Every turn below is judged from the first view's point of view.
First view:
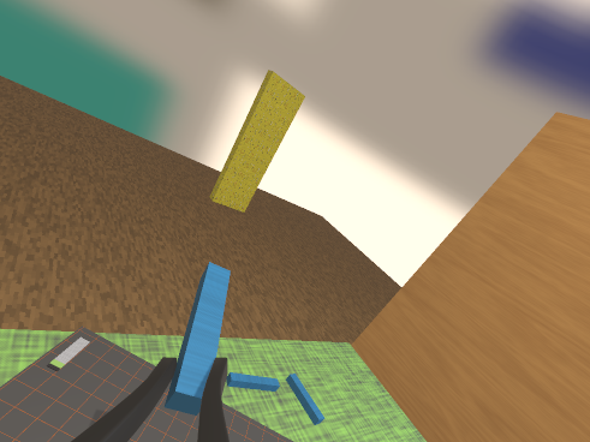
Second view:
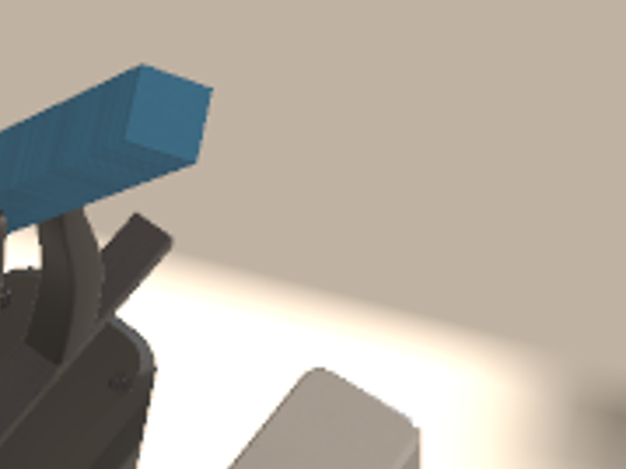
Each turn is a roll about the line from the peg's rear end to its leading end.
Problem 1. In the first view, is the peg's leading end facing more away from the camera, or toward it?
Away
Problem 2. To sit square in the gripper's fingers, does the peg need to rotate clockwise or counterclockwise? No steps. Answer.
Counterclockwise
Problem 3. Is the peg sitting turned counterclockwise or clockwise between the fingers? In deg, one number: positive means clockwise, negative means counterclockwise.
29
